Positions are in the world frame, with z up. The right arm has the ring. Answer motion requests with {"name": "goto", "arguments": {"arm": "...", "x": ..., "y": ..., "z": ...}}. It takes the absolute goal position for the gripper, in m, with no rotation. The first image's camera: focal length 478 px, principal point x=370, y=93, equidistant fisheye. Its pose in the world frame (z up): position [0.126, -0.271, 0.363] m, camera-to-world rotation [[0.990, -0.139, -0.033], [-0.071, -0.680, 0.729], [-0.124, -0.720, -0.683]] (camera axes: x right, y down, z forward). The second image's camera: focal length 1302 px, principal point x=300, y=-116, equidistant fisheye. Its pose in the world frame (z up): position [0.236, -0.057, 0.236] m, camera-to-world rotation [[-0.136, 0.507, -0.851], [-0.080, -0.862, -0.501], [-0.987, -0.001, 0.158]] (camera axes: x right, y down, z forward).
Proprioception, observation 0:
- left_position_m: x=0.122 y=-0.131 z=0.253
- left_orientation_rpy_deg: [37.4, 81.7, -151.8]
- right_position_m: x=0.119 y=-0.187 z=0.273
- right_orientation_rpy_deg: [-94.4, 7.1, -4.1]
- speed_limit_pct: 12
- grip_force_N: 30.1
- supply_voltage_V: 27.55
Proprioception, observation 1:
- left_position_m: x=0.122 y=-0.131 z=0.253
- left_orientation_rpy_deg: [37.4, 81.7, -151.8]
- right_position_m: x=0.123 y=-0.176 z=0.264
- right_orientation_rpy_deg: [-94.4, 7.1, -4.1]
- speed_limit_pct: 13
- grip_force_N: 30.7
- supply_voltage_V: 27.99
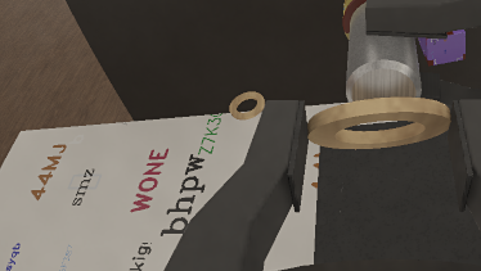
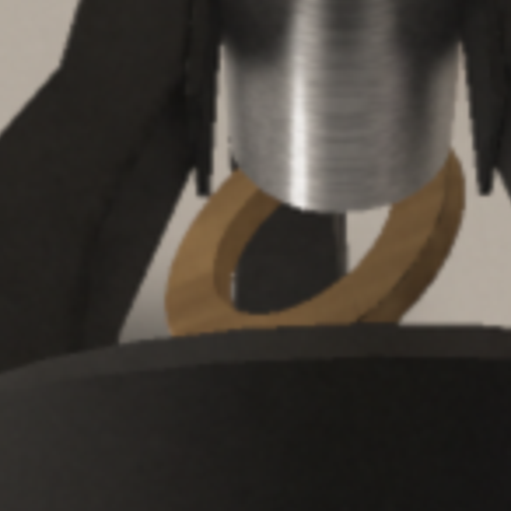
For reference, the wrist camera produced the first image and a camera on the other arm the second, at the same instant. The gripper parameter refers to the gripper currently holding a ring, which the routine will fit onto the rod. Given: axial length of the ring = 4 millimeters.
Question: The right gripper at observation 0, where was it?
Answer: x=0.119 y=-0.187 z=0.273

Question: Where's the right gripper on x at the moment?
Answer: 0.123
